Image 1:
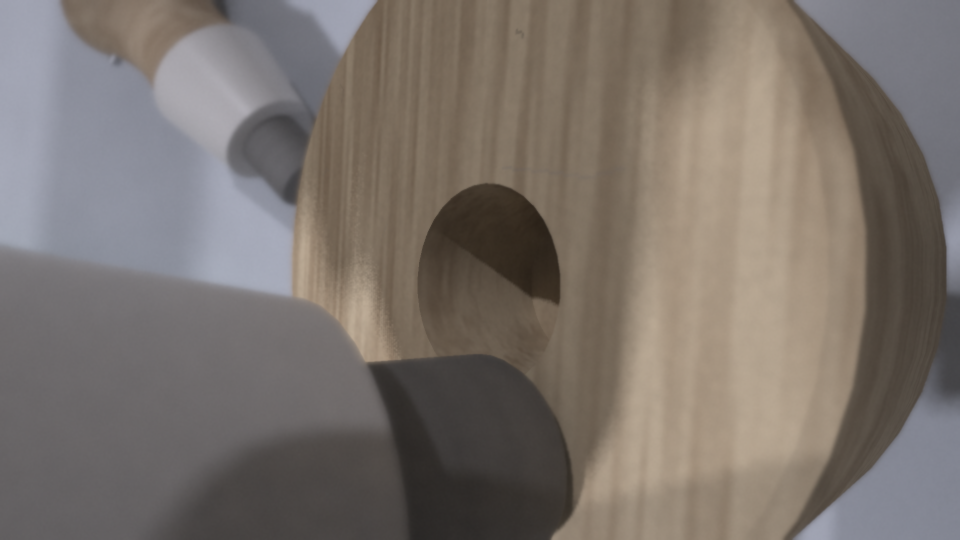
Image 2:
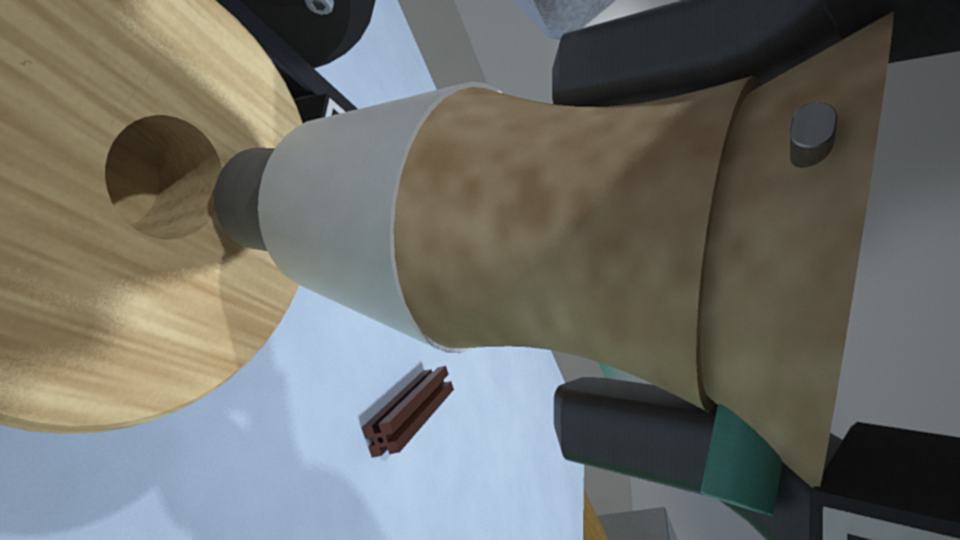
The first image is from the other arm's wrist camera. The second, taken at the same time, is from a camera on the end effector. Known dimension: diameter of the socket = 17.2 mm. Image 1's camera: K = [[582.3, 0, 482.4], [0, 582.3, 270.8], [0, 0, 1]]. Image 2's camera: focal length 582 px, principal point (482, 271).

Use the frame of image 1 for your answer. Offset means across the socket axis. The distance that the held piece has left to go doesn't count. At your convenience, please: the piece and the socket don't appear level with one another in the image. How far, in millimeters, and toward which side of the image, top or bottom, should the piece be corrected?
Toward the top, 13.7 mm

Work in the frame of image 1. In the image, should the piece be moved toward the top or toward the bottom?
Top

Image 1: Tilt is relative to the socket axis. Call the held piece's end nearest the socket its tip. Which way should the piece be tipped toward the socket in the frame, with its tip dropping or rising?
rising

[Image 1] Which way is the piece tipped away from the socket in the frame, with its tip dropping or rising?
dropping

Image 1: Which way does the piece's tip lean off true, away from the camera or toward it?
Toward

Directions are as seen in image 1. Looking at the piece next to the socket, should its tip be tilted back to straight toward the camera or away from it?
Its tip should be tilted back away from the camera.

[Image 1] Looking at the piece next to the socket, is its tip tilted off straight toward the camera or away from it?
Its tip is tilted off toward the camera.
